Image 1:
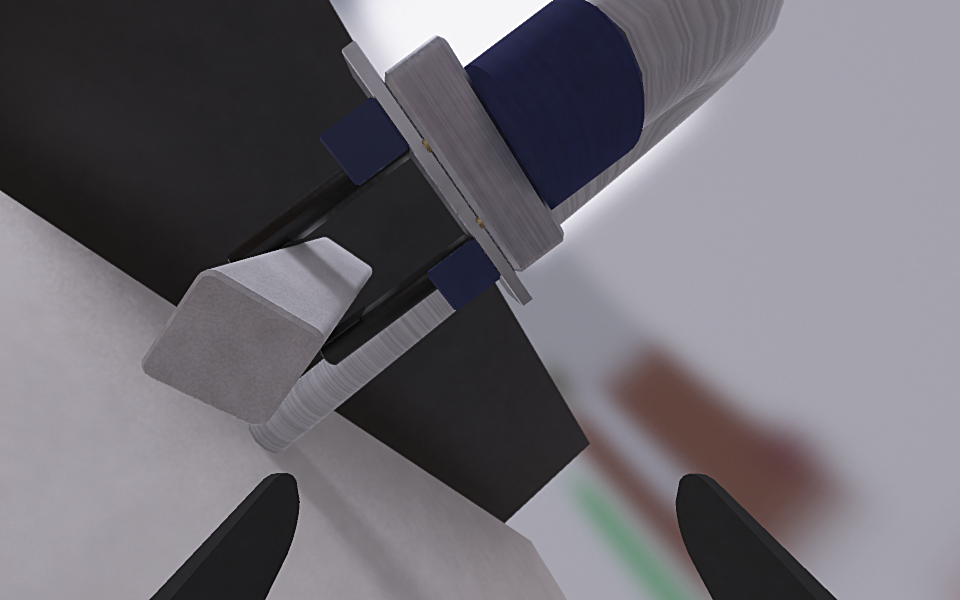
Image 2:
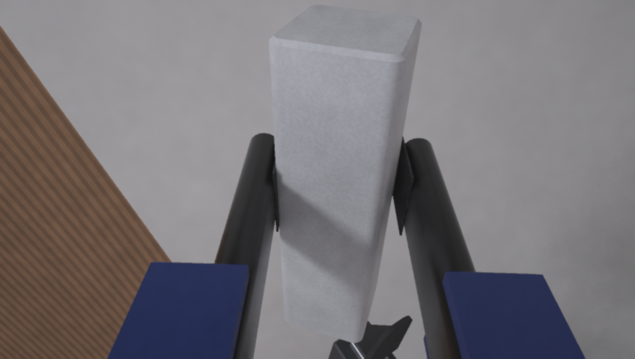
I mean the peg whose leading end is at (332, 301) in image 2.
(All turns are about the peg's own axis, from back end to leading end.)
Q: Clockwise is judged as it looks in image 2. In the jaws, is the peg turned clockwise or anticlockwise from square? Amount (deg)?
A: 17 degrees clockwise

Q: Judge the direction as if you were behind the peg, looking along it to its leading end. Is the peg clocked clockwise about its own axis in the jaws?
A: yes

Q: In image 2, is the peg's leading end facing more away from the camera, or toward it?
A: away

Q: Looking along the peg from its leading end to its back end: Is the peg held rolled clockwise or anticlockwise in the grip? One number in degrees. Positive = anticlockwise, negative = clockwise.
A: +17
